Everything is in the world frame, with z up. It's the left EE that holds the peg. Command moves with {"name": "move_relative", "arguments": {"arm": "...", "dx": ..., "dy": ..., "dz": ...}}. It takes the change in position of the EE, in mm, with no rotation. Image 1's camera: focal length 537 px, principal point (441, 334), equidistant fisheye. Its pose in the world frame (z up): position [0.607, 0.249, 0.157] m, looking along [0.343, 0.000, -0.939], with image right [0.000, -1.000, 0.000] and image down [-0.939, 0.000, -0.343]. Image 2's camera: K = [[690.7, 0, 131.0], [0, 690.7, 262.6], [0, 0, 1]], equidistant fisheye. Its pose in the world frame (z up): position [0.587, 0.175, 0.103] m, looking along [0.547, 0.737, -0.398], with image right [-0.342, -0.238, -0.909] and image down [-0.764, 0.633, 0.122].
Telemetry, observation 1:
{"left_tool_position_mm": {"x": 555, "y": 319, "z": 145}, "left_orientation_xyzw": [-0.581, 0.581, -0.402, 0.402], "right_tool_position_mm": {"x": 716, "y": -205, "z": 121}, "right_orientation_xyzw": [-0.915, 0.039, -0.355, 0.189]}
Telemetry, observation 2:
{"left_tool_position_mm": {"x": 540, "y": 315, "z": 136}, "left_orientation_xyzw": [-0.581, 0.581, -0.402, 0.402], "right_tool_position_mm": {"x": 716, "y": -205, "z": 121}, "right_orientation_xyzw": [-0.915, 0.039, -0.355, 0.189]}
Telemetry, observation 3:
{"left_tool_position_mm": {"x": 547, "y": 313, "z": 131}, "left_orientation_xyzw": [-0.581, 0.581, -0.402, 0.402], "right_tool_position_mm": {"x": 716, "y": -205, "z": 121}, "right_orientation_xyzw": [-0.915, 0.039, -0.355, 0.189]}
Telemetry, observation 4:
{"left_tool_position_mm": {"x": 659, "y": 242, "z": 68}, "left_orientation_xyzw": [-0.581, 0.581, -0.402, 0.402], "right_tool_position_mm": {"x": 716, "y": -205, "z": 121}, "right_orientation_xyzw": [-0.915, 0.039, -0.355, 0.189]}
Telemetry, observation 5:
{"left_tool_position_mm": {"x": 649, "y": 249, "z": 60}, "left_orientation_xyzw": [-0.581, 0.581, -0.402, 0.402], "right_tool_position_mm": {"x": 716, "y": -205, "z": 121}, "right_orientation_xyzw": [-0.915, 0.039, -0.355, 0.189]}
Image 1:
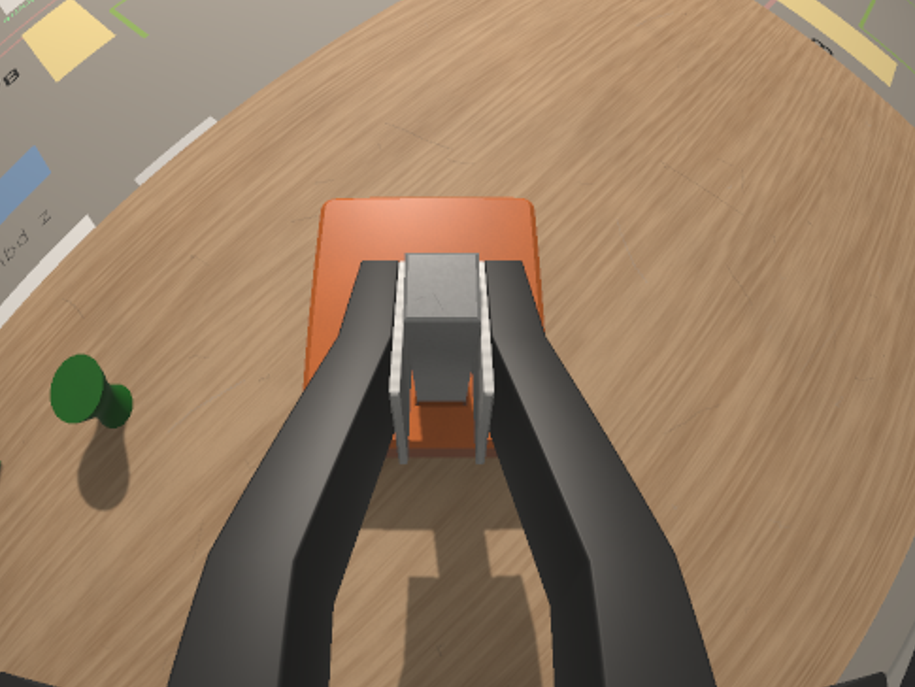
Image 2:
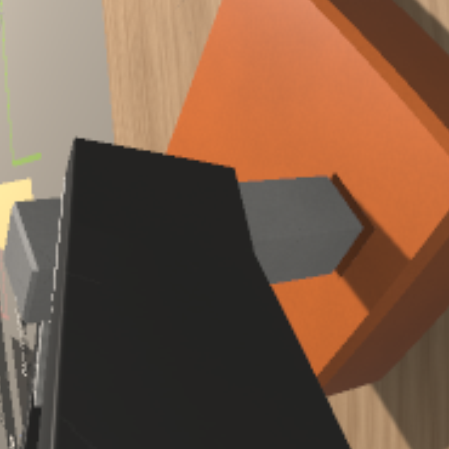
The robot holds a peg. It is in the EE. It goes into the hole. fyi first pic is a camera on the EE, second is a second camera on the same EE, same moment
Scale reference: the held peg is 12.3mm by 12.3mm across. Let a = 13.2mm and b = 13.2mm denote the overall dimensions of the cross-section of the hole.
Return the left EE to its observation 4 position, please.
{"name": "move_relative", "arguments": {"arm": "left", "dx": 10, "dy": -7, "dz": 8}}

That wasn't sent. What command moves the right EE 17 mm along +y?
{"name": "move_relative", "arguments": {"arm": "right", "dx": 0, "dy": 17, "dz": 0}}
